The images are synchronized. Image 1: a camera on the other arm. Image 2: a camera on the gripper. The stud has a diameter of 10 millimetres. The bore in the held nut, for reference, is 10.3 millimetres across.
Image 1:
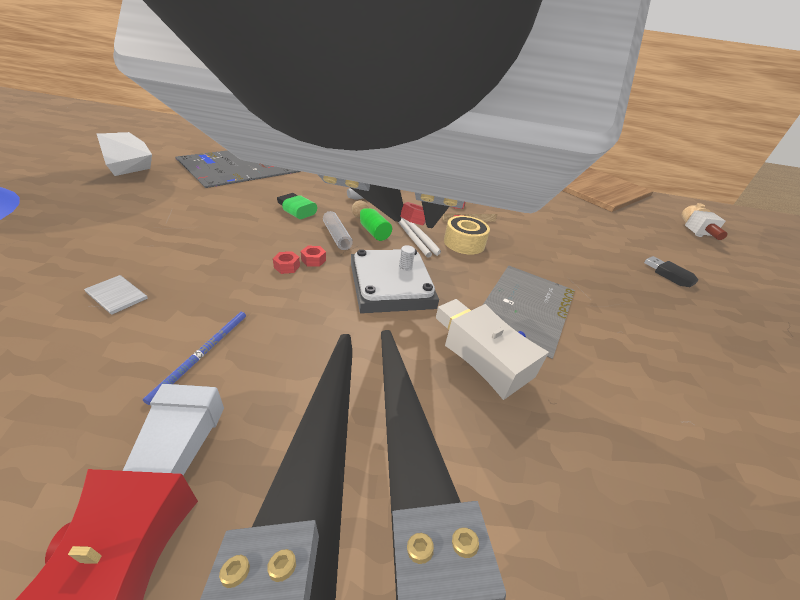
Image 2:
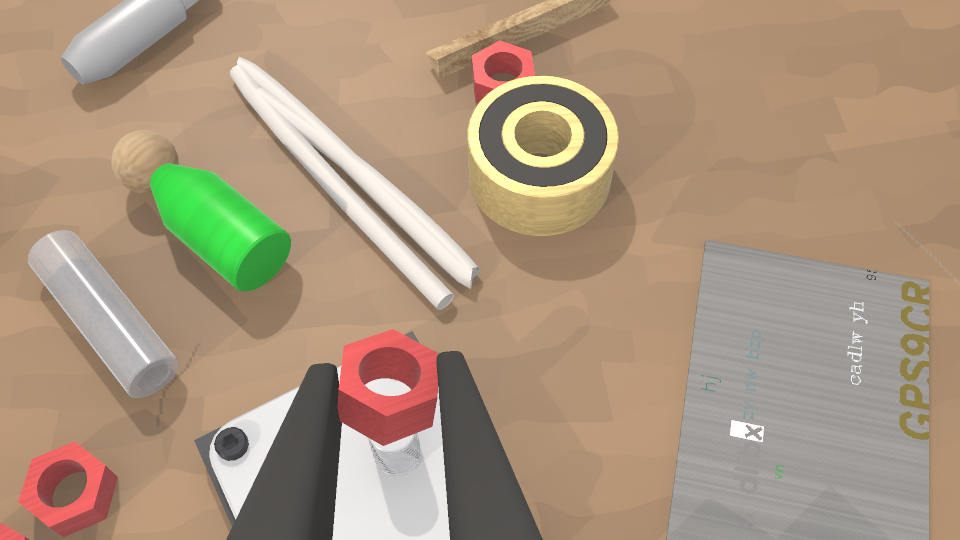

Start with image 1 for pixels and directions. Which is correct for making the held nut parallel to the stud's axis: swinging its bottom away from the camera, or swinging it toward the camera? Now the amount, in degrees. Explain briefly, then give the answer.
If it were straight, the held nut would be seen about 64° from end-on
It's seen about 78° from end-on
Its back end leans 78 - 64 = 14° away from the camera, so its bottom points toward the camera
=> 14° away
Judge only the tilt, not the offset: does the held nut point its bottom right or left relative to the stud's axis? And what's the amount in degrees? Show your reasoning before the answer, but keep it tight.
Bottom at (412, 219)
10 mm back along its center line: (418, 204)
If it were straight, that would be at (415, 205)
The difference has a component of 3.1 px right
At about 1.6 px/mm, that's 3.1 / 1.6 = 1.9 mm
Its back end leans asin(1.9 / 10) = 11° that way, so its bottom points left
=> 11° left
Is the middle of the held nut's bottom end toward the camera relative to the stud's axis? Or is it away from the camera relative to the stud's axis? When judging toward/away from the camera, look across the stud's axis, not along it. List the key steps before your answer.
Image 1: bottom at (412, 219), stud at (408, 248)
Image 2: bottom at (386, 402), stud at (391, 428)
Let g be the gap along the axis, d the offset away from image 1's camera, and s the offset to the right in image 1
s ≈ 0.4 mm
In image 1 it looks 18.5 mm out along the axis: 0.86 g + 0.51 d = 18.5
In image 2 it looks 4.5 mm out along the axis: 0.36 g + 0.93 d - 0.05 s = 4.5
Solving: g = 24.2 mm, d = -4.5 mm
=> toward
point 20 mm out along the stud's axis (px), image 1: (411, 222)
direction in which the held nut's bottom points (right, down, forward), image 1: [-0.32, 0.85, 0.42]
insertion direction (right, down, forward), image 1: [-0.11, 0.77, 0.63]
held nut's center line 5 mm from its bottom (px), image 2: (388, 384)
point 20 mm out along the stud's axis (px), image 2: (382, 388)
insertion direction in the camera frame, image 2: [0.00, 0.49, 0.87]
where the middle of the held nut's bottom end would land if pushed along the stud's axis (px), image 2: (397, 448)
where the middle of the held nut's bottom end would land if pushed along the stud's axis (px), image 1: (408, 252)
